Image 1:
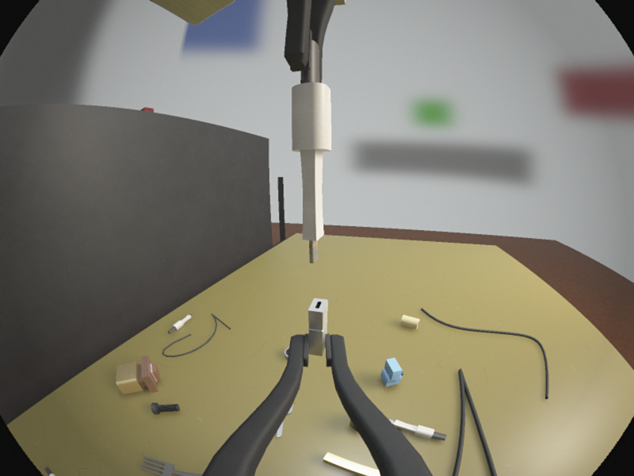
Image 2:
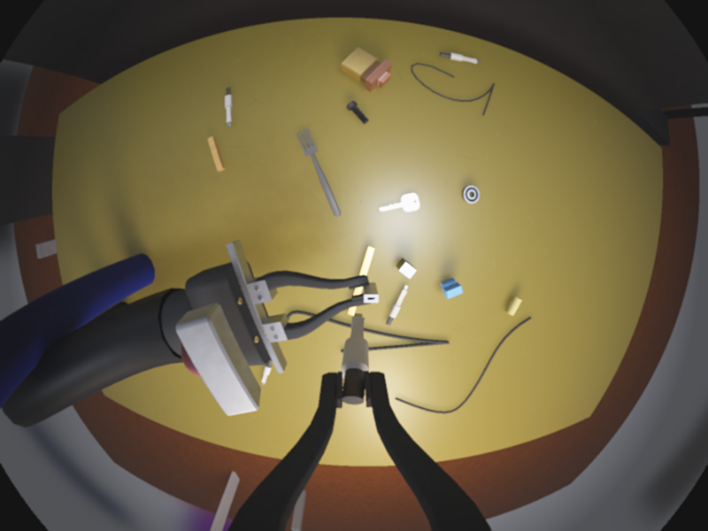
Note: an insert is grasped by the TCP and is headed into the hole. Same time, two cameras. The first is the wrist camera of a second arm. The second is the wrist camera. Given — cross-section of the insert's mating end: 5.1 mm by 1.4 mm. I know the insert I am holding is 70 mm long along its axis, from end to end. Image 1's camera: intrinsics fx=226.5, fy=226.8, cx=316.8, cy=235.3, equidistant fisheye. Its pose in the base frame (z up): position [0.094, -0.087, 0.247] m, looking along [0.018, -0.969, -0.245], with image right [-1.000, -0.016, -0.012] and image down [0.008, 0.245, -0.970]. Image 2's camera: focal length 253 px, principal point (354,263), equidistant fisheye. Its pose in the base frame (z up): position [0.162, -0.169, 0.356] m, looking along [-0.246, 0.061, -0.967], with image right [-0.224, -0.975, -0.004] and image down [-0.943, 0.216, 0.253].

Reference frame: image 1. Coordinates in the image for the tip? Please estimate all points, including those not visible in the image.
(313,260)
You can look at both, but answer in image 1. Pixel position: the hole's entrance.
(318,304)
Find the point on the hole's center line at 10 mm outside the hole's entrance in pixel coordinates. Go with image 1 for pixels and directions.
(318,282)
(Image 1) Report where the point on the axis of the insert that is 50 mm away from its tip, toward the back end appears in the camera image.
(311,99)
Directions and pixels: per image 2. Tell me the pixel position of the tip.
(358,314)
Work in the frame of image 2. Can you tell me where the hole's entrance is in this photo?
(371,298)
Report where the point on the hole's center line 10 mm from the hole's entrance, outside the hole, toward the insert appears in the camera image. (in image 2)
(372,305)
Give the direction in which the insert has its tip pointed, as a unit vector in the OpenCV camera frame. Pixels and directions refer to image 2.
[0.04, -0.26, 0.96]
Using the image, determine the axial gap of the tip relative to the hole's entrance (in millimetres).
22.0 mm
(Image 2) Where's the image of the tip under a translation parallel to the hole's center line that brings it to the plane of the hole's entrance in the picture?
(358,299)
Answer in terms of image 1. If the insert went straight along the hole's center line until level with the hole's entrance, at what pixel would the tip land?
(313,317)
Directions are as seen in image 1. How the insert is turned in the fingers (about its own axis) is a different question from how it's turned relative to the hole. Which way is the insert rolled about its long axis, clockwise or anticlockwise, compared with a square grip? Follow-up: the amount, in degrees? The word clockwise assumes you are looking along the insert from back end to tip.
Can't tell exactly from this view: somewhere between 24 degrees clockwise and 6 degrees anticlockwise. A closer look or another angle would help.
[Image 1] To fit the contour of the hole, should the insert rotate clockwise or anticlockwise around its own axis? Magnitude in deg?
Can't tell exactly from this view: probably between 5 degrees clockwise and 25 degrees anticlockwise. I'd look again from closer, or from another side.
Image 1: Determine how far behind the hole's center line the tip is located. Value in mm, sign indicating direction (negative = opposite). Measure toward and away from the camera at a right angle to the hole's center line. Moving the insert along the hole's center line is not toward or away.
-8.6
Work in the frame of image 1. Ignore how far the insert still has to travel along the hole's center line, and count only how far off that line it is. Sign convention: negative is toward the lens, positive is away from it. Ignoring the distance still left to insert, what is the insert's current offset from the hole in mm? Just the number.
-8.6
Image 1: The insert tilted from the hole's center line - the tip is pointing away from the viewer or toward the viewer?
away
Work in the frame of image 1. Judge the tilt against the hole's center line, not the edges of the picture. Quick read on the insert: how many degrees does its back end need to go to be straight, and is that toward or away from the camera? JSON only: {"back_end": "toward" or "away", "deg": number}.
{"back_end": "away", "deg": 2}
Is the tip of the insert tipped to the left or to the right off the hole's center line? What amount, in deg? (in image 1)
right, 1 degree
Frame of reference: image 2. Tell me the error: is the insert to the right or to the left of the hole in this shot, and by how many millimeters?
To the left, 8.8 millimeters
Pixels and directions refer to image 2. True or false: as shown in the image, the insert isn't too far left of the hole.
False
